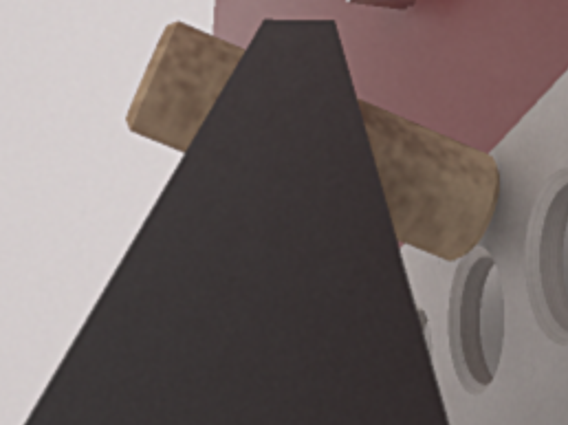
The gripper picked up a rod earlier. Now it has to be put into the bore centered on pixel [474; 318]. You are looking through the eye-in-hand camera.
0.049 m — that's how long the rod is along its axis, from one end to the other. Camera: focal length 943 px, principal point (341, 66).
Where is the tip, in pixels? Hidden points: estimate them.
(475, 210)

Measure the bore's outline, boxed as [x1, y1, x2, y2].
[451, 255, 499, 384]

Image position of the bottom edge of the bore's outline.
(471, 384)

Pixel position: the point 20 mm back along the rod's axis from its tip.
(345, 155)

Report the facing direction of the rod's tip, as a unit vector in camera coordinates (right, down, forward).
[0.90, 0.39, 0.16]

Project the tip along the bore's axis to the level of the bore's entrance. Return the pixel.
(489, 211)

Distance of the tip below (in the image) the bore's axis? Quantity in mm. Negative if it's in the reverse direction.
-14.8

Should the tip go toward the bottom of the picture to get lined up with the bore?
yes

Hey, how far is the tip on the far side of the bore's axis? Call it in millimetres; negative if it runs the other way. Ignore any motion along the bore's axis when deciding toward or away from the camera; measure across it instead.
-4.1

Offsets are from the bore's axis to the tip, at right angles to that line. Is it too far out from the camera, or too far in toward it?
Too far in toward the camera, 4.1 mm.

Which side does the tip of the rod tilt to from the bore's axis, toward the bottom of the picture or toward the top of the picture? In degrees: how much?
down, 17 degrees
